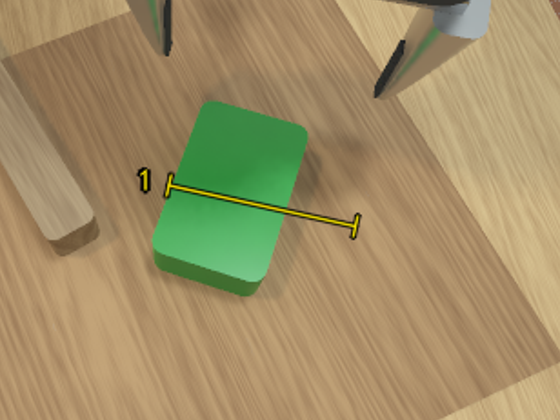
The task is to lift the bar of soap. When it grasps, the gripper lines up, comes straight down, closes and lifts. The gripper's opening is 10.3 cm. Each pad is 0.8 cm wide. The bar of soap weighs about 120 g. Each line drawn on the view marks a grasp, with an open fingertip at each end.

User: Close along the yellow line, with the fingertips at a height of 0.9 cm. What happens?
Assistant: It's held firmly, and lifts cleanly.
